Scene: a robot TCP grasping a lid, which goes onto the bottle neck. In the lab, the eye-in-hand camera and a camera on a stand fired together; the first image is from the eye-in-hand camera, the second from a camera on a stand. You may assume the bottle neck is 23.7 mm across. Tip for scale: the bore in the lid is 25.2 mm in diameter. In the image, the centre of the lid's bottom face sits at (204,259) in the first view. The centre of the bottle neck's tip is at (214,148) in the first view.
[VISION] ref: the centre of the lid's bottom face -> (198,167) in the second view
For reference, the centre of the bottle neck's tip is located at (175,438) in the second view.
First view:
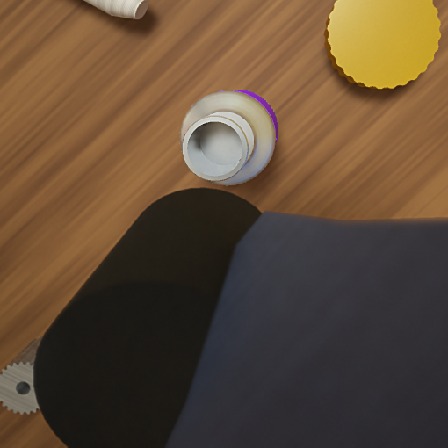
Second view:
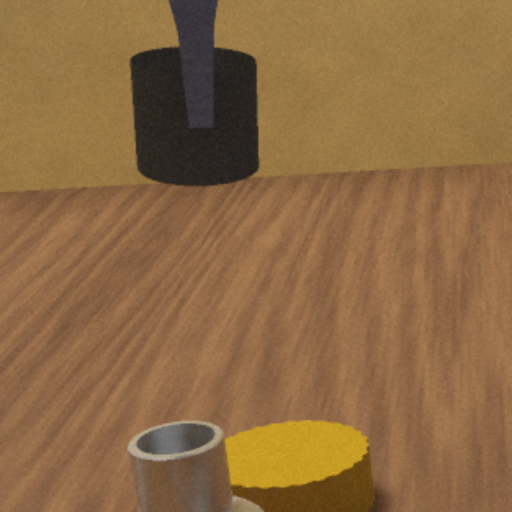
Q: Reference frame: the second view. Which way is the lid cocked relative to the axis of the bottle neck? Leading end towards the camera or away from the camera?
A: Away

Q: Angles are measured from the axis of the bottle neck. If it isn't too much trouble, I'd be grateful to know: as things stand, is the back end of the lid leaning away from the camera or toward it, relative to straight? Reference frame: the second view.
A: Toward

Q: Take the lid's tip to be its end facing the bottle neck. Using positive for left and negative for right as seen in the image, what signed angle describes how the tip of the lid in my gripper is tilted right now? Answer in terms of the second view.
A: 5°

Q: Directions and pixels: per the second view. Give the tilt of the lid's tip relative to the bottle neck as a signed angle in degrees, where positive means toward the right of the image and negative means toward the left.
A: -5°

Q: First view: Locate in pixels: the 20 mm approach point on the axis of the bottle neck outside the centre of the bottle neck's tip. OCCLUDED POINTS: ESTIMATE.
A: (201,159)

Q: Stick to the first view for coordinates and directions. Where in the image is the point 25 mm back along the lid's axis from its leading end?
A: (157,386)

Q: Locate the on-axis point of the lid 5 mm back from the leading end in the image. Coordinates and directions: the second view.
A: (197,146)

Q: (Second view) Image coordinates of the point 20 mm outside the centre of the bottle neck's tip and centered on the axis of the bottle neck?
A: (164,363)

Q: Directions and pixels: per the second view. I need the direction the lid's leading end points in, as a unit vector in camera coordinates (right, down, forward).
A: [-0.06, 0.90, 0.43]

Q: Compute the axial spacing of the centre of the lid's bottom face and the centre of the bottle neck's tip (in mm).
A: 67 mm

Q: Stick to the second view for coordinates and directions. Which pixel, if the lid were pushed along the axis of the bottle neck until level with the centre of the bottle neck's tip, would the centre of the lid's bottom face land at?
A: (234,431)

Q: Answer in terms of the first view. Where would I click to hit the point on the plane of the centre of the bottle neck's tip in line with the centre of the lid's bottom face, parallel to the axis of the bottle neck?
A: (247,173)

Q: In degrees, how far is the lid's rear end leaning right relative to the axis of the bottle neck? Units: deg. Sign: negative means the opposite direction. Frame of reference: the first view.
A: 0
